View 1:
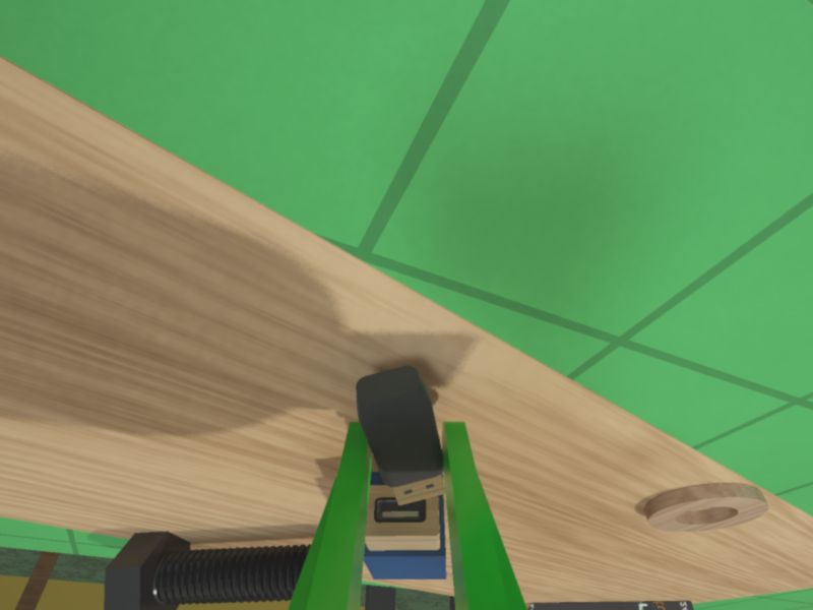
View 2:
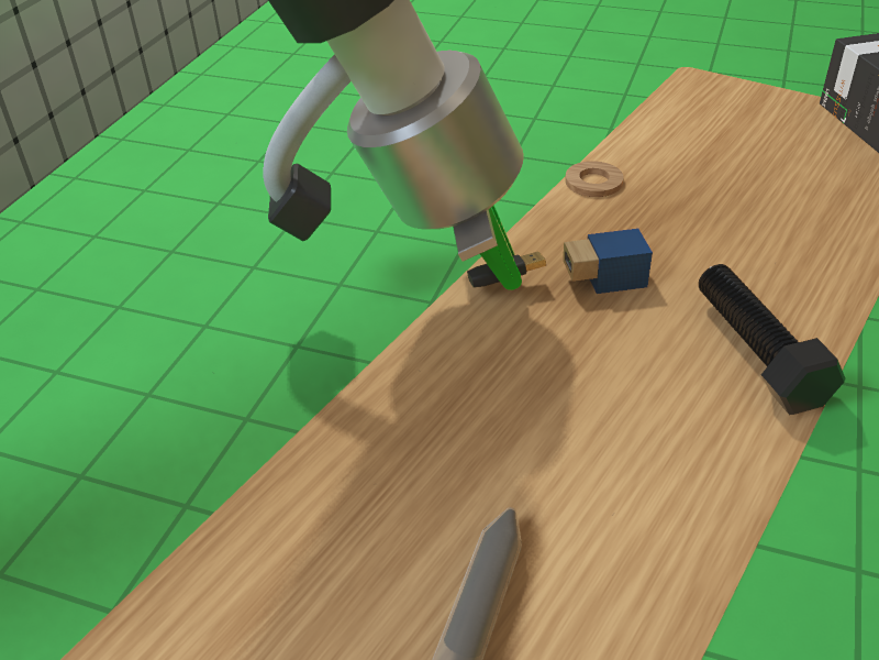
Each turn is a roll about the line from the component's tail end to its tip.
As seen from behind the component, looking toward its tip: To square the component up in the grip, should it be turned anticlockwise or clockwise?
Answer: clockwise
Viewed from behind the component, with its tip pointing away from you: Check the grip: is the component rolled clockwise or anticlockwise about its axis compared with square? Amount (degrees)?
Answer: anticlockwise, 11 degrees
